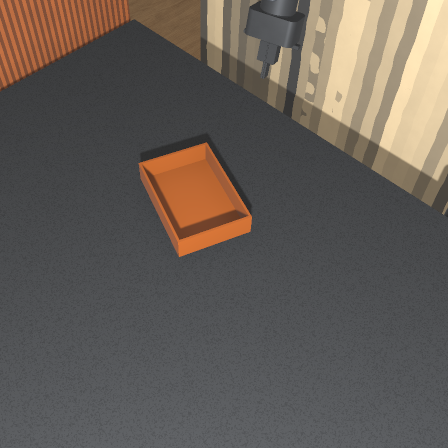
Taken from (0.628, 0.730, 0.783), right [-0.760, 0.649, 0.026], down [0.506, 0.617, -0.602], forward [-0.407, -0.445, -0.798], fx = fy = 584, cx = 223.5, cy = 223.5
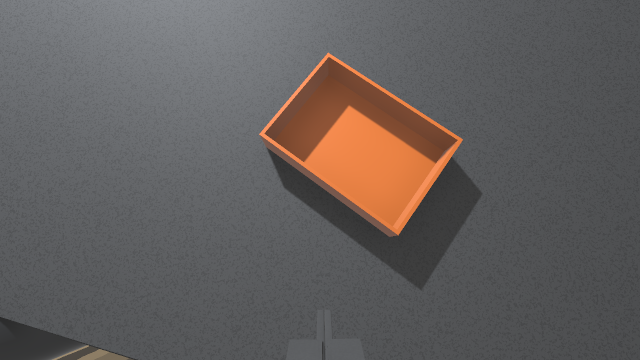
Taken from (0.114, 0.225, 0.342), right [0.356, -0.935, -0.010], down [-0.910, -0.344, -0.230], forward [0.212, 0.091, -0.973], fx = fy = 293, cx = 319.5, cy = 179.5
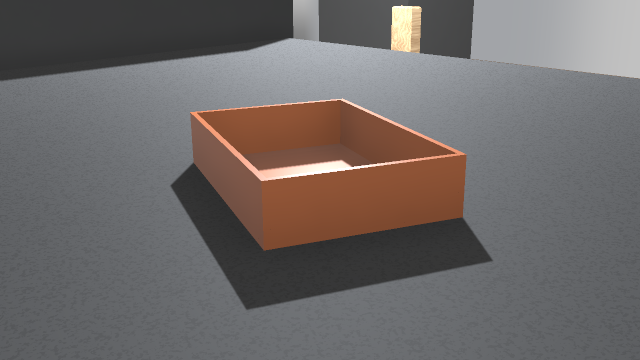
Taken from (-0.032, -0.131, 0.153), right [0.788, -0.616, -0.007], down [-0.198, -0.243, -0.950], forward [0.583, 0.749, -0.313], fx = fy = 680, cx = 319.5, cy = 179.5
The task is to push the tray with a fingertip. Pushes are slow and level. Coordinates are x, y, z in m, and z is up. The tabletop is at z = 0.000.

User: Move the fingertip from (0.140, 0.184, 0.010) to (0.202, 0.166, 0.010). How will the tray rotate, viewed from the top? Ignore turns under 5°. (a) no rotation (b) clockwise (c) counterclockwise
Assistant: c
